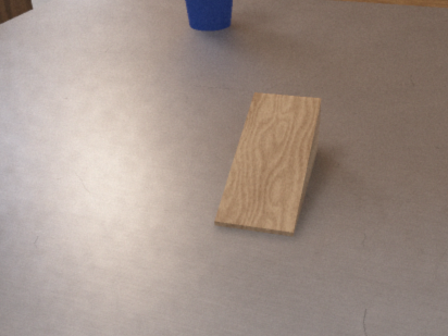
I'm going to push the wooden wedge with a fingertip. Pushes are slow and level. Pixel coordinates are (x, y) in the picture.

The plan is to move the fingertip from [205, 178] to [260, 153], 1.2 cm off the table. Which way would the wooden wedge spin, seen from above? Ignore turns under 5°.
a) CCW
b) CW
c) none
c
